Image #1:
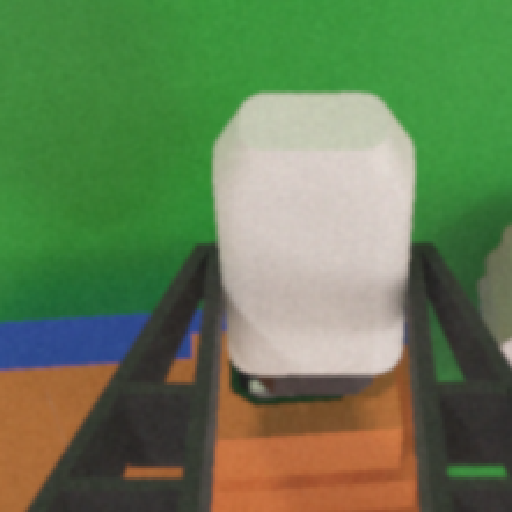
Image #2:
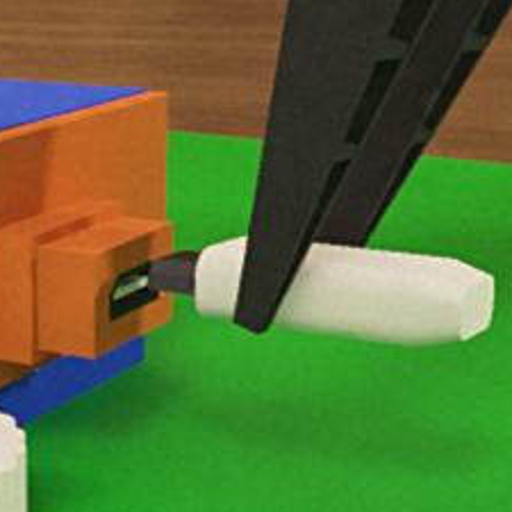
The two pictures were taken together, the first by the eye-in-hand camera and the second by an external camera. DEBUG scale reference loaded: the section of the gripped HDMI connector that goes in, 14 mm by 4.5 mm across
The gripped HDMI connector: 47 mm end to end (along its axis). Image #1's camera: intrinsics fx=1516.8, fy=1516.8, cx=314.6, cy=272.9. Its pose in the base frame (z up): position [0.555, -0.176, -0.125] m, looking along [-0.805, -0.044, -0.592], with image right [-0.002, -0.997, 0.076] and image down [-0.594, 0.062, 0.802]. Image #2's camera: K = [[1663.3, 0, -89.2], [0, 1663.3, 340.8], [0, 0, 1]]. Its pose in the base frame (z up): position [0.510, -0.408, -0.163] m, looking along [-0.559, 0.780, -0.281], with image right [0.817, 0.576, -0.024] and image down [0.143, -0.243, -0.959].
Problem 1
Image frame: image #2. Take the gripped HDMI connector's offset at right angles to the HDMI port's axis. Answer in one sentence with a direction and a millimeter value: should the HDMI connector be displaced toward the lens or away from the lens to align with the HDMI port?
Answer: It should be displaced 3.5 mm away from the lens.

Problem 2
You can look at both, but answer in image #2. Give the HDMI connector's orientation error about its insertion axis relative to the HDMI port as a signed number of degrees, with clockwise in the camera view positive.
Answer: 4°

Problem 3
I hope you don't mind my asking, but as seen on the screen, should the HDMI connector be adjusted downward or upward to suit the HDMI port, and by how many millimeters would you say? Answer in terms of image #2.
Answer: Downward, 3.9 mm

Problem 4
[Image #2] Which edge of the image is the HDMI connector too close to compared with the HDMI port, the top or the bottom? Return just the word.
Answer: top
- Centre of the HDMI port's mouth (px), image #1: (294, 379)
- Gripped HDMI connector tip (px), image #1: (315, 380)
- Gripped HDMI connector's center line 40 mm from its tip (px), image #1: (313, 168)
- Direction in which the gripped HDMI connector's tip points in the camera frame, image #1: [0.00, 0.59, 0.81]
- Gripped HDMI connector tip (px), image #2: (168, 268)
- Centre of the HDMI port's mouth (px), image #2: (135, 288)
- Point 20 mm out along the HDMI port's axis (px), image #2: (253, 305)
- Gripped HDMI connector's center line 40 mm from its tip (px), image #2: (427, 301)
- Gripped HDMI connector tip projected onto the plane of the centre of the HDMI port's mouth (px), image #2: (128, 262)
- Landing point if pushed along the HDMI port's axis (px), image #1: (315, 410)

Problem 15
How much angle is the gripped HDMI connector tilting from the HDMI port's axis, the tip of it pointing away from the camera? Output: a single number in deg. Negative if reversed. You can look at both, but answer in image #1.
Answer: 0
